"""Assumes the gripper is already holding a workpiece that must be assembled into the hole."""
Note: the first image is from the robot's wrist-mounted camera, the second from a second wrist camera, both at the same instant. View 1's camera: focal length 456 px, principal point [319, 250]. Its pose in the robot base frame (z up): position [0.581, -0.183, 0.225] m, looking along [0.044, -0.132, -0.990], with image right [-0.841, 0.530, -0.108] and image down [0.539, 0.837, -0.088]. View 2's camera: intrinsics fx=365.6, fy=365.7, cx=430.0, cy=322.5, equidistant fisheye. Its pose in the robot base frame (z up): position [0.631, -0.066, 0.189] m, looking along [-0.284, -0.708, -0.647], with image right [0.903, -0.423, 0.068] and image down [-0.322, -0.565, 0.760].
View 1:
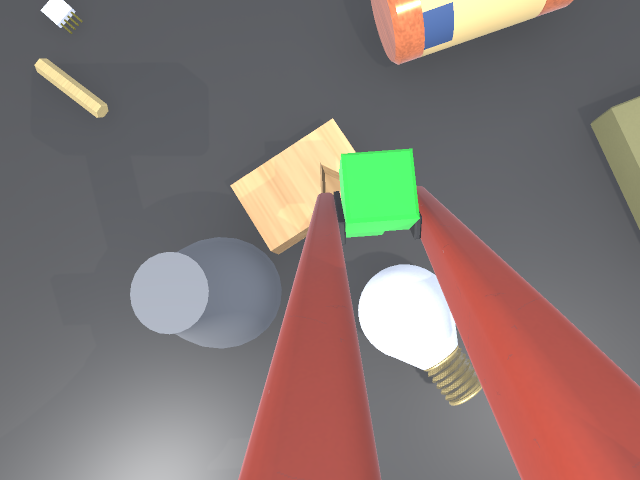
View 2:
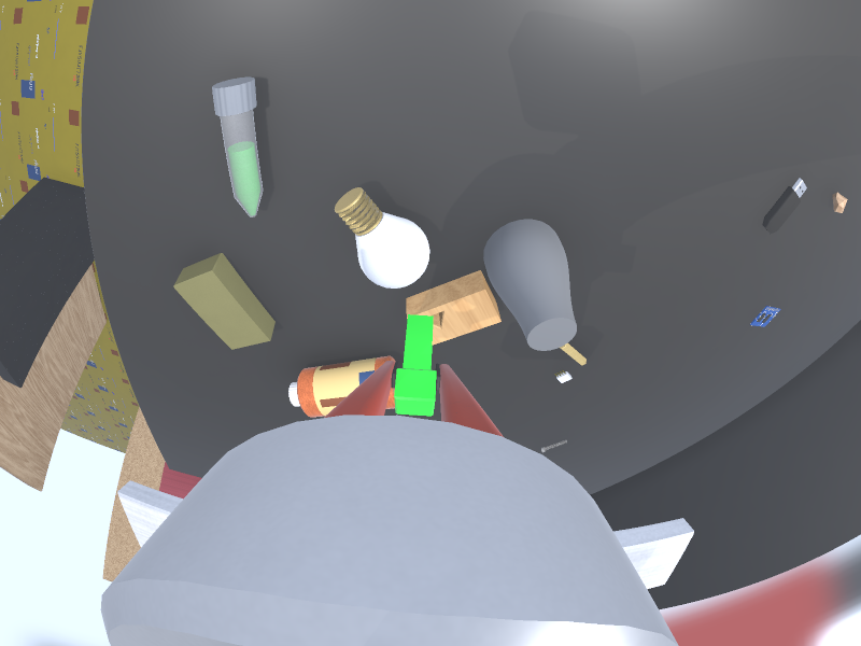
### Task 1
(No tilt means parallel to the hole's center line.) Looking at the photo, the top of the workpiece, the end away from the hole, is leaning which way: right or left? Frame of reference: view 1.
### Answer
right
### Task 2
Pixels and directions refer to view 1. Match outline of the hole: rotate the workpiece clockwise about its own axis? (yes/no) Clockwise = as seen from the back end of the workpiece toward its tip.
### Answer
No
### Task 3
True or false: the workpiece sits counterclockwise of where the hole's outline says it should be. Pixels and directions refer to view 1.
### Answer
False.
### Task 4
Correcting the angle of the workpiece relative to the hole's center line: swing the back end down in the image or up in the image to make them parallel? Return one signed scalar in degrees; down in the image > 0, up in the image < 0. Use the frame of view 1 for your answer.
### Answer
+3
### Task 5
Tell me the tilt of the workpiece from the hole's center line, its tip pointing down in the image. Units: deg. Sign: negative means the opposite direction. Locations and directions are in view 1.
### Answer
+3
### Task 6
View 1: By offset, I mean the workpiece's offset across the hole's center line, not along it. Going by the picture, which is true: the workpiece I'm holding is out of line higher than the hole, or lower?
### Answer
lower
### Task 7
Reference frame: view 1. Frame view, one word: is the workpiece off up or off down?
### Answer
down
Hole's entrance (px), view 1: [332, 181]
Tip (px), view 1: [362, 225]
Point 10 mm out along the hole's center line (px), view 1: [330, 175]
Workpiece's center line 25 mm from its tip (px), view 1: [369, 209]
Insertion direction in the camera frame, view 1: [0.11, 0.09, 0.99]
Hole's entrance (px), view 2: [434, 320]
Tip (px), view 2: [420, 319]
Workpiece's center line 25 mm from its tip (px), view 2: [417, 358]
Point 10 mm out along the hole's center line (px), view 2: [436, 332]
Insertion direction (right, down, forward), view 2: [-0.07, -0.76, 0.65]
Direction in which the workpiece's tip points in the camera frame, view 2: [0.04, -0.79, 0.61]
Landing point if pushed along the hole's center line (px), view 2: [418, 295]
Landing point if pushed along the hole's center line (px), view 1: [363, 232]
